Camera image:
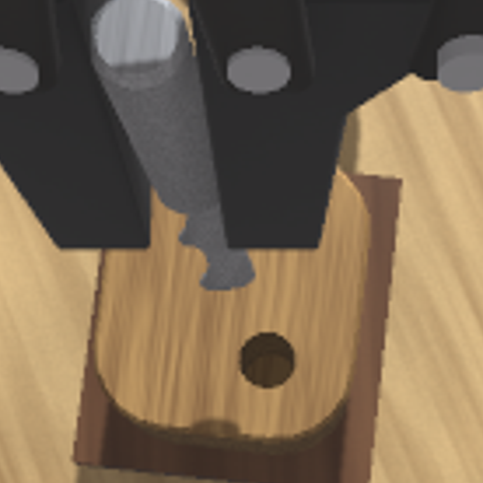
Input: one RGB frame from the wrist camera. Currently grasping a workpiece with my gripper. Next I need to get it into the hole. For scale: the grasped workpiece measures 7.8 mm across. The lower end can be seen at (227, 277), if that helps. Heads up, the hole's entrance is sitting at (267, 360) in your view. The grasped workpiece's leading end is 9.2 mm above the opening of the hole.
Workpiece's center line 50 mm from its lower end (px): (171, 129)
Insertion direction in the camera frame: [0.00, 0.11, 0.99]
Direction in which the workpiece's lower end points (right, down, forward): [0.03, 0.11, 0.99]
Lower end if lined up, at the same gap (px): (265, 347)
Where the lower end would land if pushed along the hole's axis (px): (232, 294)

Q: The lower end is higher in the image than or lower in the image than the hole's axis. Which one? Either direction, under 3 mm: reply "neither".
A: Higher

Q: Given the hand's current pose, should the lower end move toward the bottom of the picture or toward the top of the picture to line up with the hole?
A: Down

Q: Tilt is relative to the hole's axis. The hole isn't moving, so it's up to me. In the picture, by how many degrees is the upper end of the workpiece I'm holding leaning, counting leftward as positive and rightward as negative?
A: 2°

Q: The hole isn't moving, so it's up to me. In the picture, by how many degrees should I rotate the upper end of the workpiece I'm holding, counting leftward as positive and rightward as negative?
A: -2°
